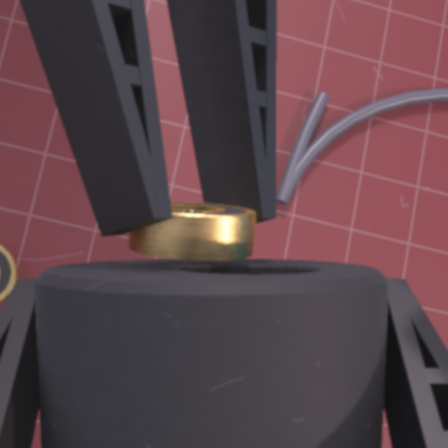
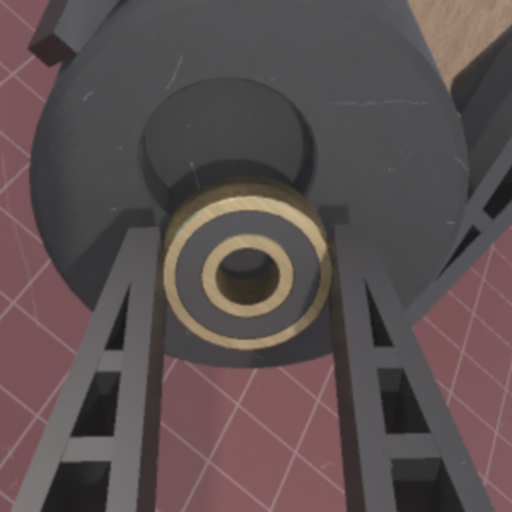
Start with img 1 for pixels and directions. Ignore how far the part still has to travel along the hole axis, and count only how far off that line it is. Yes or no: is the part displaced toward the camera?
No
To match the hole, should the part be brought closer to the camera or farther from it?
Closer
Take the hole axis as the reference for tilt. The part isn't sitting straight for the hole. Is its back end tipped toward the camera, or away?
Toward
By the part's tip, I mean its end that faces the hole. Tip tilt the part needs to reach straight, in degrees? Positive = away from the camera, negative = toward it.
-6°
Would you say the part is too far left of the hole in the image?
Yes
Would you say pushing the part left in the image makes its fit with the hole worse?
Yes
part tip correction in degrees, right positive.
4
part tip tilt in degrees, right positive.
-4
